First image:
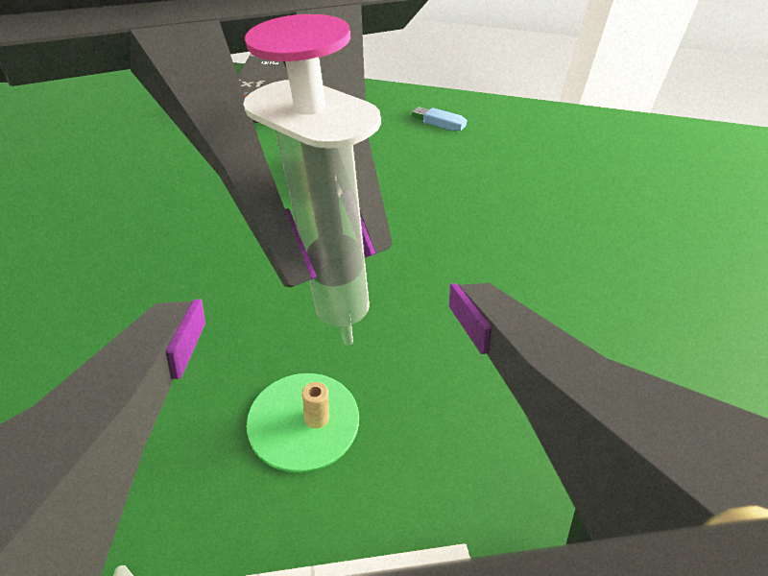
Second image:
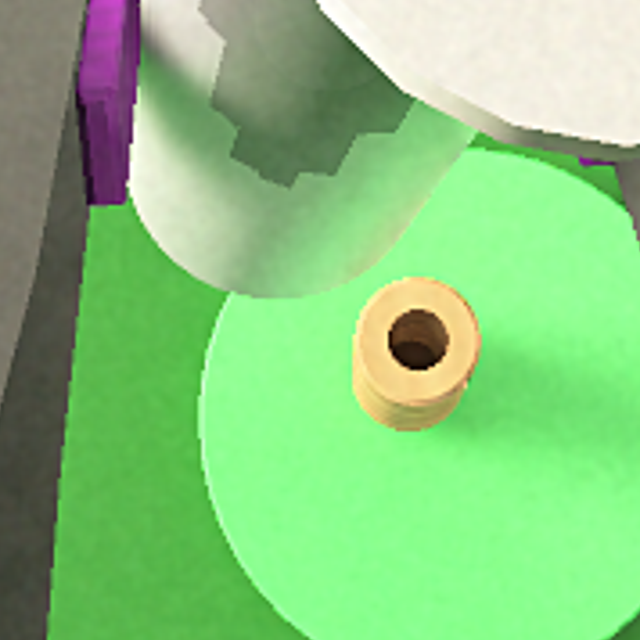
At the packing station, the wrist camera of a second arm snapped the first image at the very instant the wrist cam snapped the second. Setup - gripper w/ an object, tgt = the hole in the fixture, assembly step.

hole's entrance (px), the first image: (315,391)
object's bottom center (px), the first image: (348,341)
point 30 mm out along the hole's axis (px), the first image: (311,336)
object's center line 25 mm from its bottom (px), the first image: (339,290)
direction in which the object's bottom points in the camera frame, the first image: [0.05, 0.69, 0.72]
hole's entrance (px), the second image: (418,339)
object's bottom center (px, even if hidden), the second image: (250,219)
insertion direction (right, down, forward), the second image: [-0.10, 0.38, 0.92]
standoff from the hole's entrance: 25.2 mm
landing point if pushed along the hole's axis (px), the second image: (262,292)
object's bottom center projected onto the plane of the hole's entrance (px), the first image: (347,386)

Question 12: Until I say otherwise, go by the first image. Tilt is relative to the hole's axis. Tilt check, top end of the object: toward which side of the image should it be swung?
Right

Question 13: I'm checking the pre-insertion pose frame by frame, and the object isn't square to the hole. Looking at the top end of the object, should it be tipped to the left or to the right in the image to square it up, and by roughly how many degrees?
To the right, about 6°

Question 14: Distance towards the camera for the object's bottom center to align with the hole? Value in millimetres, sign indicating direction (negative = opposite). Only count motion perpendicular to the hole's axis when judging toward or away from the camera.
1.5

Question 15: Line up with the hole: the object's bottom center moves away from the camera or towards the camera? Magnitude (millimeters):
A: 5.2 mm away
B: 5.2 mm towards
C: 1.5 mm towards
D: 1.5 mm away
C

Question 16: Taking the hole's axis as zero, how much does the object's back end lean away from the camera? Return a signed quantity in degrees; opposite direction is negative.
-3

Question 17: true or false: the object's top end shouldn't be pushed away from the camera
false
